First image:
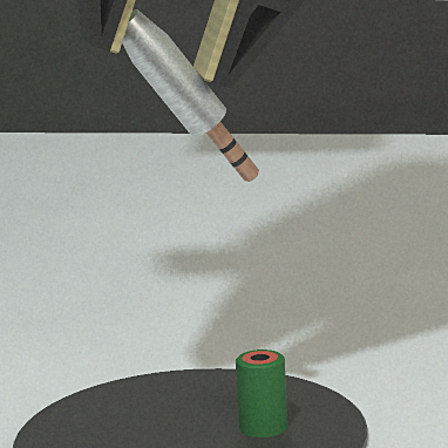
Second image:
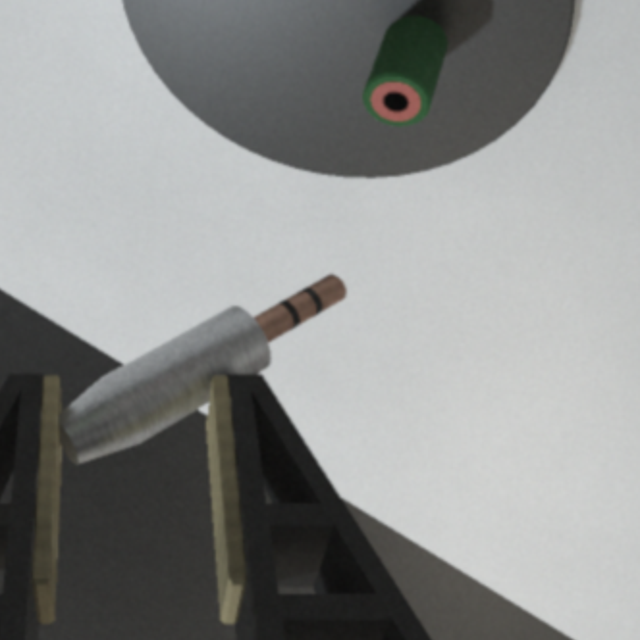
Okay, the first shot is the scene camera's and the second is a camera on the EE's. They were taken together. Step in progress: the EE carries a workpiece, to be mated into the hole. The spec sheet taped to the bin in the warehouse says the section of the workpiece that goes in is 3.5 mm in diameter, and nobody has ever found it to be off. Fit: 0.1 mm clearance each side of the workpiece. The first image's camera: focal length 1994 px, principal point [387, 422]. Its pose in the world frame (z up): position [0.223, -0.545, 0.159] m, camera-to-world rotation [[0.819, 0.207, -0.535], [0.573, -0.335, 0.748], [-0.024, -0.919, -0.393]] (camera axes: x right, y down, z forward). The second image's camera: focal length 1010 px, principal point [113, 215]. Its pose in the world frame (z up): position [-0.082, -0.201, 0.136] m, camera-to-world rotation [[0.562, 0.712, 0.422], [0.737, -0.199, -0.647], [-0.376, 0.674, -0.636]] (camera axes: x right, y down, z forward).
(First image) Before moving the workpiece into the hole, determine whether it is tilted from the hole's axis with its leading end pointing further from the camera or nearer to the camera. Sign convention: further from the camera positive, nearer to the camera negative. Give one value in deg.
10
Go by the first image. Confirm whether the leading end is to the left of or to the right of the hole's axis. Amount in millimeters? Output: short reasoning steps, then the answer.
Leading end at [253, 177], hole at [260, 357]
Gap along the axis ≈ 36.6 mm
Pushed straight in, it lands at [262, 357]
Its miss has a component of 2.5 px to the right
Scale that way ≈ 5.09 px/mm
Offset = 2.5 / 5.09 = 0.5 mm
Answer: 0.5 mm right
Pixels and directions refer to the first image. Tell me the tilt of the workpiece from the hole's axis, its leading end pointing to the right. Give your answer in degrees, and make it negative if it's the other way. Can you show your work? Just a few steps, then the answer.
Leading end at [253, 177]
30 mm back along its center line: [156, 56]
If it were straight, that would be at [244, 18]
The difference has a component of 90.5 px to the left
At about 5.48 px/mm, that's 90.5 / 5.48 = 16.5 mm
Its back end leans asin(16.5 / 30) = 33° that way, so its leading end points to the right
Answer: 33
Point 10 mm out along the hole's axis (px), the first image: [257, 309]
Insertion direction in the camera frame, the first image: [0.02, 0.92, 0.39]
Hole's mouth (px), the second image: [395, 101]
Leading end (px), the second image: [339, 285]
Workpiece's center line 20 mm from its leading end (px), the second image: [206, 361]
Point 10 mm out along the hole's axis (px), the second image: [381, 145]
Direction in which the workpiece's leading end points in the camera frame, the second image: [0.84, -0.41, 0.37]
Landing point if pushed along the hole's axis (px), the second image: [399, 102]
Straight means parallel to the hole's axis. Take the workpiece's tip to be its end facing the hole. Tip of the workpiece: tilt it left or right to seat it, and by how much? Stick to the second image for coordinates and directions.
Left by 34°
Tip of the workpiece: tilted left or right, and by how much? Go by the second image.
Right by 34°
